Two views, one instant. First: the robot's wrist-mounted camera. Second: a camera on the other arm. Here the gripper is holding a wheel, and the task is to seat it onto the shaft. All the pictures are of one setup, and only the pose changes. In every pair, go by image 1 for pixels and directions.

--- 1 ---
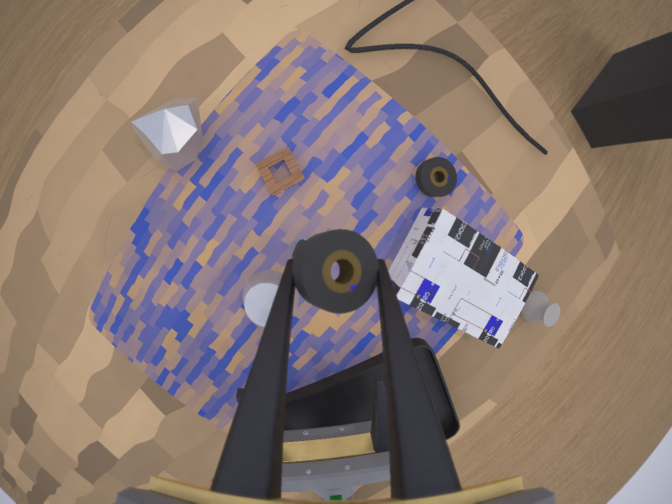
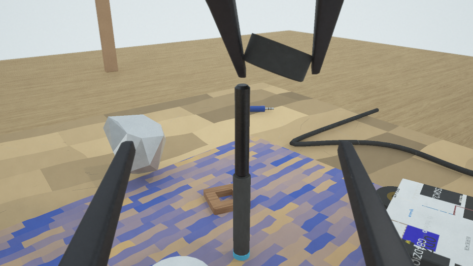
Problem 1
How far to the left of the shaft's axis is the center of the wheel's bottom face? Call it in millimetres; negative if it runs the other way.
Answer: -17.3
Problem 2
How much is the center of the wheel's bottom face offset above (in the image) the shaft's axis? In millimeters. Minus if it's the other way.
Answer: 4.4

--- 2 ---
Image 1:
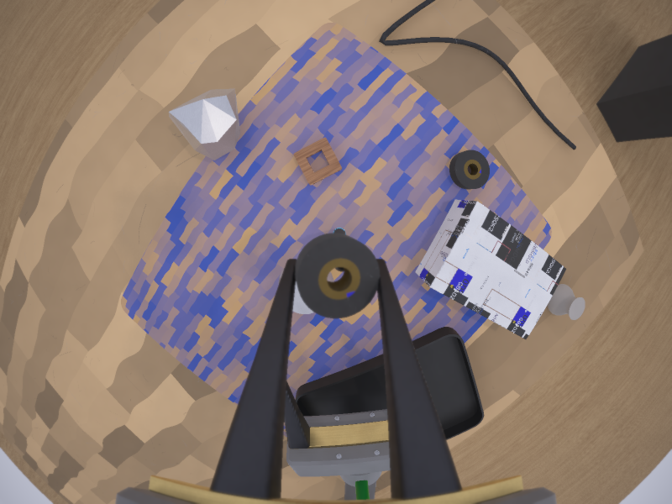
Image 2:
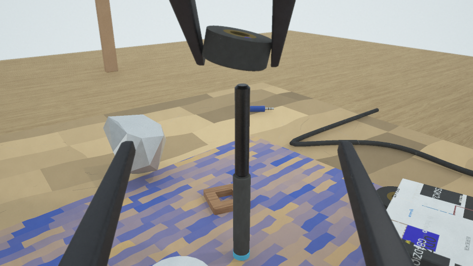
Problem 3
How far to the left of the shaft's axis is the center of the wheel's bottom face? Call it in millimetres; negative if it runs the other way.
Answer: 4.8
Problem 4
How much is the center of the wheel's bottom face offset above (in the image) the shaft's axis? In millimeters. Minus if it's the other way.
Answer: -0.2
